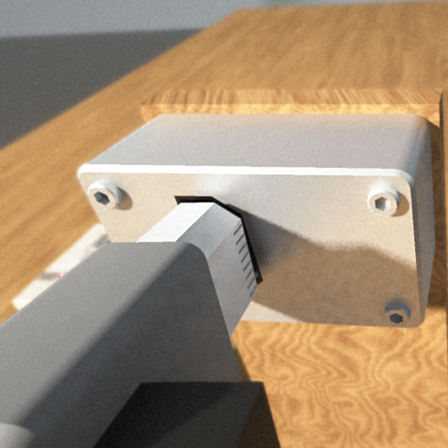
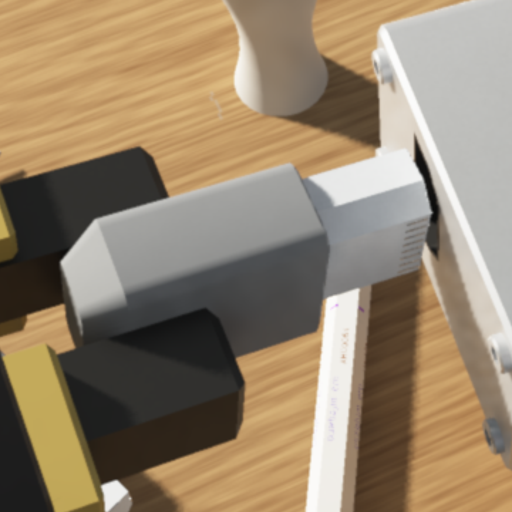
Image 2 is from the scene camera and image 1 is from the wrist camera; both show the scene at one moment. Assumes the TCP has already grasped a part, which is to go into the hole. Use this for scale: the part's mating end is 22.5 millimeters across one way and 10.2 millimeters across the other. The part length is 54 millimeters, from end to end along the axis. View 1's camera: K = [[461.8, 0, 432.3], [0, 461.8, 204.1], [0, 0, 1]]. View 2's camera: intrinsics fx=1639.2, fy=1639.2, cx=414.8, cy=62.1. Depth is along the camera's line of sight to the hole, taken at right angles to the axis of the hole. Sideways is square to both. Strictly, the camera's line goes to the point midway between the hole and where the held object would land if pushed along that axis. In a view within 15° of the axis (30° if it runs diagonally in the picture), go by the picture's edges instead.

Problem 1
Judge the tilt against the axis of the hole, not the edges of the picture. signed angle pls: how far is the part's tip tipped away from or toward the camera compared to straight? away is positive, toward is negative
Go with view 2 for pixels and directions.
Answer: +8.4°
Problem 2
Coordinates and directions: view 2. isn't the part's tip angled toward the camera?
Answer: no
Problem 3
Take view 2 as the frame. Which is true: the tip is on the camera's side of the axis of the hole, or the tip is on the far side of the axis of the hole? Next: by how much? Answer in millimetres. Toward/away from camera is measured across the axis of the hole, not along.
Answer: 1.3 mm to the camera's side
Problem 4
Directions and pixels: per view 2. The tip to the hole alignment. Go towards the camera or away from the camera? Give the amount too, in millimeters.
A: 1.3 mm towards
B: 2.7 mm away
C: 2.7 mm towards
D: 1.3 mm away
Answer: D
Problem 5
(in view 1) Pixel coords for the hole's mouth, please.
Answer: x=223, y=248
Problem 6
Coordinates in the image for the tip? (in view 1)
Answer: x=223, y=255
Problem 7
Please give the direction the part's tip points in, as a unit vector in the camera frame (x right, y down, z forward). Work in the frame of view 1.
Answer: [0.02, -0.45, 0.90]
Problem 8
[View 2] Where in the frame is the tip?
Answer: x=412, y=215
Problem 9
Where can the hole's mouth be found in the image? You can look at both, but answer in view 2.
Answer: x=426, y=204
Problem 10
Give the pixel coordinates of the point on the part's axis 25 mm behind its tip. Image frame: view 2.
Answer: x=261, y=262
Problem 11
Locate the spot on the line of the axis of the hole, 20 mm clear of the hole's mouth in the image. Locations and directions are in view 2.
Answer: x=303, y=240
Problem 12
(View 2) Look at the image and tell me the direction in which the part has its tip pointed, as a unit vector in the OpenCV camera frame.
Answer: [0.91, -0.25, 0.33]
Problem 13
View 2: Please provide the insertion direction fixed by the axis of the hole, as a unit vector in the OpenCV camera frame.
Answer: [0.94, -0.26, 0.19]
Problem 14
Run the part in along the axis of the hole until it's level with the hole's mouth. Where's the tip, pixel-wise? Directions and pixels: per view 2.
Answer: x=429, y=210
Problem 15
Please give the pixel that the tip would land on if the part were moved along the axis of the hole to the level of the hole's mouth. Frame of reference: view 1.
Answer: x=230, y=246
